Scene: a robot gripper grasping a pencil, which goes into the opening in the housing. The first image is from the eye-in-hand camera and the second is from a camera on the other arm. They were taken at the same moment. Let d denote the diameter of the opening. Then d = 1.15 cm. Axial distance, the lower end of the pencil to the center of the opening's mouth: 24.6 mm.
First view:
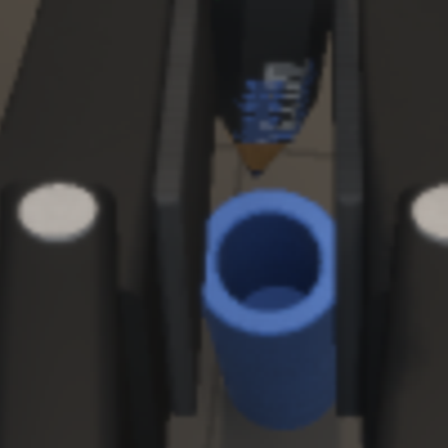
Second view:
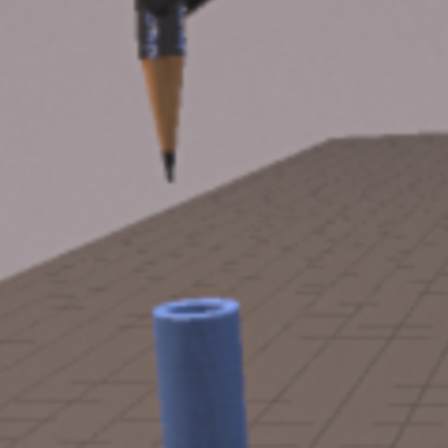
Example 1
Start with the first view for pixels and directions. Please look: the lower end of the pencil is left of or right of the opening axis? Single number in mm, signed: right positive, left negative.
-0.7
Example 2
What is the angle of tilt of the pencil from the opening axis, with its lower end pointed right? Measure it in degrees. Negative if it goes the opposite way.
-4
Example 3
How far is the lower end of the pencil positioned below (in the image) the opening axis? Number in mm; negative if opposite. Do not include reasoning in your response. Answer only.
-3.0
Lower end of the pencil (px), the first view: [255, 173]
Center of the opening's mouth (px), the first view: [268, 260]
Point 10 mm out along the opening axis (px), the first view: [266, 238]
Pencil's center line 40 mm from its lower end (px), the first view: [269, 30]
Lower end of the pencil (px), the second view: [170, 182]
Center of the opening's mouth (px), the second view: [195, 307]
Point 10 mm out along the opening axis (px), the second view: [191, 256]
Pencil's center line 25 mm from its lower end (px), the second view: [162, 47]
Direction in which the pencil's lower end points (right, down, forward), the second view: [0.06, 0.98, 0.19]
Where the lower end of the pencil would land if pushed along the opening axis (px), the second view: [179, 308]
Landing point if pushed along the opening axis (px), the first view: [263, 235]
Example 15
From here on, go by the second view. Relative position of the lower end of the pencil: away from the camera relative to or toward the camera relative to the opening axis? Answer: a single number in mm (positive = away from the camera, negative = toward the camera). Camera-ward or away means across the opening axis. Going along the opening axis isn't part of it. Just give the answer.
0.0
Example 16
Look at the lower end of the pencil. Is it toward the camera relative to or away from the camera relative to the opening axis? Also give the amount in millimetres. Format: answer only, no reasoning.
0.0 mm
